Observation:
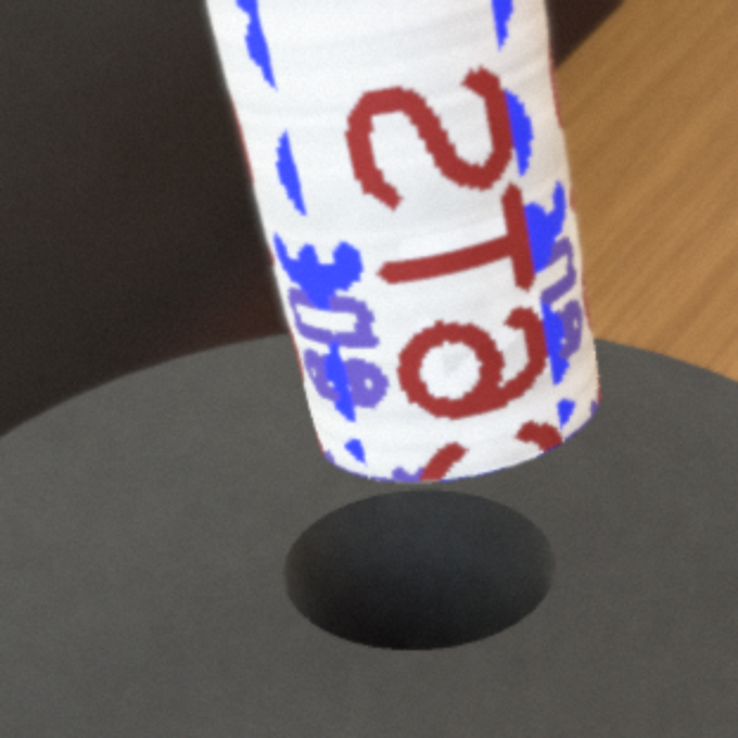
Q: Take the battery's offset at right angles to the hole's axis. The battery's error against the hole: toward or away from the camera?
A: Toward

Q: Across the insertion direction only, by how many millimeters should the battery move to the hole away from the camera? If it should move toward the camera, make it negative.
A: +1.6 mm

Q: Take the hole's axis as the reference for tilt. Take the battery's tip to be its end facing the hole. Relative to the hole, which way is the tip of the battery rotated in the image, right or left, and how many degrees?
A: Right, 9 degrees

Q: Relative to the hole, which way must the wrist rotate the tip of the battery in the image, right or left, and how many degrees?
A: Left, 9 degrees

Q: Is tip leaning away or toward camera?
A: toward

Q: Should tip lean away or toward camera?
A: away

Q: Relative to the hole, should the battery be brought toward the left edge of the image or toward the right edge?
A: It should be brought toward the left edge.

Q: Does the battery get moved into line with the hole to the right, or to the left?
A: left

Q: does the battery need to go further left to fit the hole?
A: yes
